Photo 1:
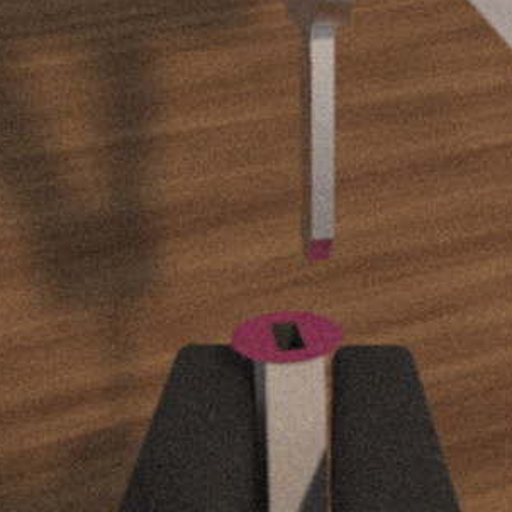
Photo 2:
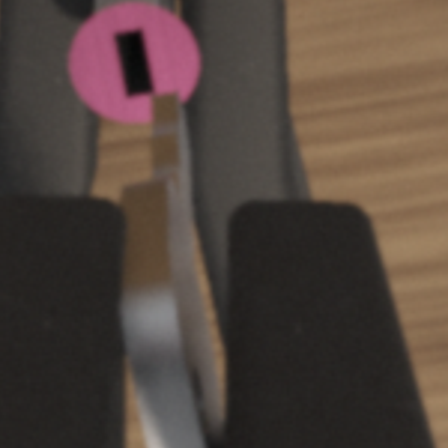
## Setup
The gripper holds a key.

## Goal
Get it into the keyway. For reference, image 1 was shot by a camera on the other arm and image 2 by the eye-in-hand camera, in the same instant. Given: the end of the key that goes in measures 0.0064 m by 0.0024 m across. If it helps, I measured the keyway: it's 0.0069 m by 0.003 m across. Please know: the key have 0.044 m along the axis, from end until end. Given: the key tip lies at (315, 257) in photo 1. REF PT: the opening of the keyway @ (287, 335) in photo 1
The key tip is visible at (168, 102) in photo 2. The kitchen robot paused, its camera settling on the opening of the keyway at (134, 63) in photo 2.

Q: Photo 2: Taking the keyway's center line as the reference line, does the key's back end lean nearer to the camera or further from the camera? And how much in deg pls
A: nearer, 2.0°
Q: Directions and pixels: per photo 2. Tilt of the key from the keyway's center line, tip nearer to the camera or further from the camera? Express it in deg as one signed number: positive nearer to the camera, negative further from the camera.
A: -2.0
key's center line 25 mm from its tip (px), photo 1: (315, 29)
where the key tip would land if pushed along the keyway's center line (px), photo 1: (317, 332)
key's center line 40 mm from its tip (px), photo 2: (174, 400)
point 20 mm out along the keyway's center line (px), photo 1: (282, 155)
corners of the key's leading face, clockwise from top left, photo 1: (303, 255), (324, 253), (328, 259), (307, 260)
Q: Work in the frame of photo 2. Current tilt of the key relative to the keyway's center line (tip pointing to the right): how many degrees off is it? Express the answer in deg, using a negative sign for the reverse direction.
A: -1.2
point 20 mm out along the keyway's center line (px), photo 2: (126, 180)
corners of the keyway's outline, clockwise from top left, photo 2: (112, 32), (142, 27), (156, 93), (125, 98)
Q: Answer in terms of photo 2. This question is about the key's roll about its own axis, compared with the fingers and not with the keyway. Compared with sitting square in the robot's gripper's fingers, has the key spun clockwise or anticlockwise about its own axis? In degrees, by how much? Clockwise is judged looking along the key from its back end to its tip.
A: anticlockwise, 12.9°
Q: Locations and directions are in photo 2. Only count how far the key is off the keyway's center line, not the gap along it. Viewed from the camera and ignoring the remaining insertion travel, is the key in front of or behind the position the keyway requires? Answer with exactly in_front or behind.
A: in_front
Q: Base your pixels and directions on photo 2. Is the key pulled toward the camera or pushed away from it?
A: pulled
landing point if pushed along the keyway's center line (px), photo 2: (169, 57)
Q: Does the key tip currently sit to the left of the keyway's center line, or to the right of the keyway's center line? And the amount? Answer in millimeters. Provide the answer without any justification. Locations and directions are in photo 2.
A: right, 3.3 mm
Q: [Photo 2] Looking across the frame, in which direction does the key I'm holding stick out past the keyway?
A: To the right.
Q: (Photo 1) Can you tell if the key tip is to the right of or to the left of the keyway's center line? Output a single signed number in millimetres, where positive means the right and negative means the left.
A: 3.3
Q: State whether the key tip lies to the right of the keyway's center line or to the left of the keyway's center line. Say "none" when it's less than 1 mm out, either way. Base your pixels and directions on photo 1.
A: right
